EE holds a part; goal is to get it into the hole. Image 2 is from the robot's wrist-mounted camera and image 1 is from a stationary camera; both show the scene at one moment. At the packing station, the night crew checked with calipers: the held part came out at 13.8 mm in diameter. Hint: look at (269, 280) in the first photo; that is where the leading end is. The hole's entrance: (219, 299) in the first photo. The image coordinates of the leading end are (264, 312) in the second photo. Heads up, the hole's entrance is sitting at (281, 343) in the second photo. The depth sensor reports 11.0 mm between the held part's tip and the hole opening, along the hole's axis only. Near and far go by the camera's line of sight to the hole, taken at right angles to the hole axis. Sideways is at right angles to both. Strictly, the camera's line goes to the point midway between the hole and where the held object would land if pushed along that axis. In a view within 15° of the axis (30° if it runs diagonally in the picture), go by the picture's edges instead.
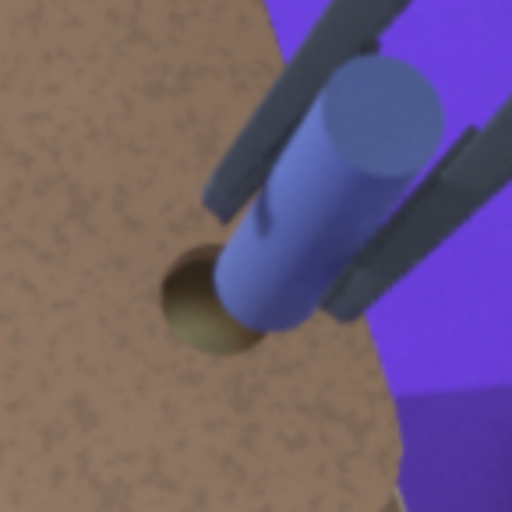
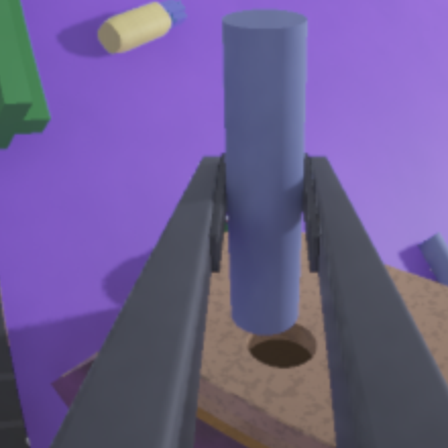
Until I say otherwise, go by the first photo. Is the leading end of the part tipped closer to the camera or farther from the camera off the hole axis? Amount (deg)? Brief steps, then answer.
Leading end at (269, 280)
50 mm back along its center line: (360, 149)
If it were straight, that would be at (340, 133)
The difference has a component of 5.2 px closer to the camera
At about 8.2 px/mm, that's 5.2 / 8.2 = 0.6 mm
Its rear end leans asin(0.6 / 50) = 1° that way, so its leading end points farther from the camera
Answer: Farther, 1°

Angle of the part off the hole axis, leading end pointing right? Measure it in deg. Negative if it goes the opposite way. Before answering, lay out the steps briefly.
Leading end at (269, 280)
50 mm back along its center line: (360, 149)
If it were straight, that would be at (340, 133)
The difference has a component of 24.9 px right
At about 9.06 px/mm, that's 24.9 / 9.06 = 2.7 mm
Its rear end leans asin(2.7 / 50) = 3° that way, so its leading end points left
Answer: -3
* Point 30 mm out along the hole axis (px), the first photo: (254, 219)
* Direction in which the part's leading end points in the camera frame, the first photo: [-0.32, 0.16, 0.93]
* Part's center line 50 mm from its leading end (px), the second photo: (264, 81)
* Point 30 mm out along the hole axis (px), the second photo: (292, 231)
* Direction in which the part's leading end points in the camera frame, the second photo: [0.00, 0.94, 0.33]
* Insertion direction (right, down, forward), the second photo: [-0.06, 0.94, 0.33]
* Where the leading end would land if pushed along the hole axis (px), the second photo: (261, 350)
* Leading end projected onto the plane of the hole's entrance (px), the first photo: (255, 308)
